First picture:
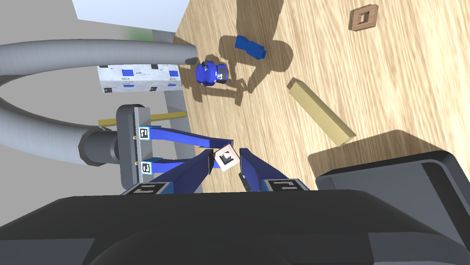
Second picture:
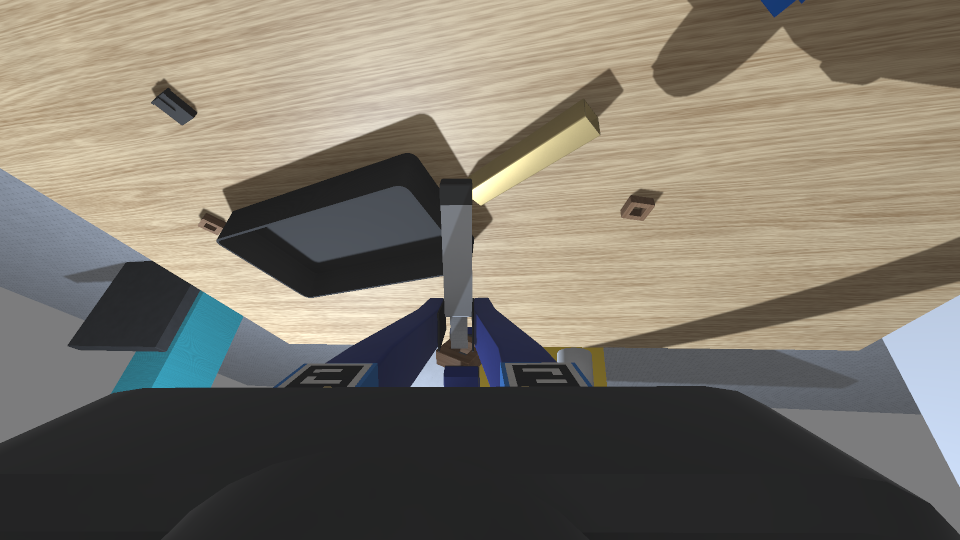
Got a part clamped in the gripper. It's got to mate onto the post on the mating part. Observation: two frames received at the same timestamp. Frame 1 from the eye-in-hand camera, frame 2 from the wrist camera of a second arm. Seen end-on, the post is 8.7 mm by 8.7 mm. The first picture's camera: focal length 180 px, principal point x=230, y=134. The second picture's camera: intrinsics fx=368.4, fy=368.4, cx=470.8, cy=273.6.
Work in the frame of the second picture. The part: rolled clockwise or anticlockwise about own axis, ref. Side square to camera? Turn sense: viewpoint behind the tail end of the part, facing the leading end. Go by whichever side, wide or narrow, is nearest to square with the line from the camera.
Anticlockwise
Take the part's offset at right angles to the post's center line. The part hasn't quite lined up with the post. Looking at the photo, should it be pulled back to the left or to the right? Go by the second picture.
It should be pulled back to the left.
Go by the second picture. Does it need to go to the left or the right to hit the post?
left
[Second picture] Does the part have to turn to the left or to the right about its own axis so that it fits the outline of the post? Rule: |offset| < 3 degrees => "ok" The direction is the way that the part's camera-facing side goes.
Right
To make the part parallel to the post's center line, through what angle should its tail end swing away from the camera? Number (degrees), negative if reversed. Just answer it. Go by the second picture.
0
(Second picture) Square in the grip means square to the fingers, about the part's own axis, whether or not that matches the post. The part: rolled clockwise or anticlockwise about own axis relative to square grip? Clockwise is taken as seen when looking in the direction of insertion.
Anticlockwise
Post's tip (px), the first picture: x=226, y=157
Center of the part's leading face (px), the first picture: x=226, y=156
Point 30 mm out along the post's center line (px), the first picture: x=225, y=164
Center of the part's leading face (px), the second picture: x=462, y=346
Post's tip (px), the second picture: x=459, y=343
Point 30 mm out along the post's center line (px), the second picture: x=460, y=388
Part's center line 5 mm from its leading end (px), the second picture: x=462, y=354
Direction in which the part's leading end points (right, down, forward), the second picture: [0.00, -0.91, -0.41]
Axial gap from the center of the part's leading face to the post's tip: 2.0 mm
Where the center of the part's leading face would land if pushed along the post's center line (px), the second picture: x=462, y=343
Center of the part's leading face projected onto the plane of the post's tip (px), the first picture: x=226, y=155
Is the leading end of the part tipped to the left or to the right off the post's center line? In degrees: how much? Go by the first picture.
0 degrees
